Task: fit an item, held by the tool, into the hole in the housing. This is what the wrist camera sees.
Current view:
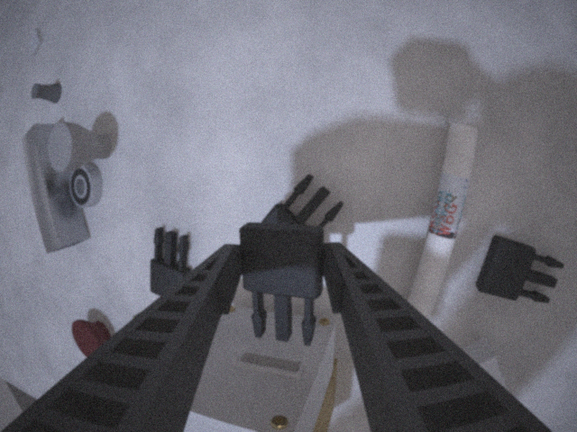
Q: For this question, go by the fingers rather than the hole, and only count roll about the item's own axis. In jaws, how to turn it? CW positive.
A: -16°
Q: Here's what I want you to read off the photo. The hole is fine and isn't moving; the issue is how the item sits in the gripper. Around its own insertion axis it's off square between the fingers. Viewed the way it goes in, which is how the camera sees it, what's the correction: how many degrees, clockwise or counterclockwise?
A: 16 degrees counterclockwise
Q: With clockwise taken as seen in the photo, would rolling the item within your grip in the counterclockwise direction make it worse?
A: No
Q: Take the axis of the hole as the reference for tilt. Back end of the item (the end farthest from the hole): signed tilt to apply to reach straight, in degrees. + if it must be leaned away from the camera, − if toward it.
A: 4°
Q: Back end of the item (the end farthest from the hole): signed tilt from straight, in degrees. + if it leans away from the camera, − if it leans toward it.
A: -4°
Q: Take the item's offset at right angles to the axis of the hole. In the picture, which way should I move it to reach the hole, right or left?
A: left
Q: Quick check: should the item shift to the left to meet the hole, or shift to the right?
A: It should shift to the left.
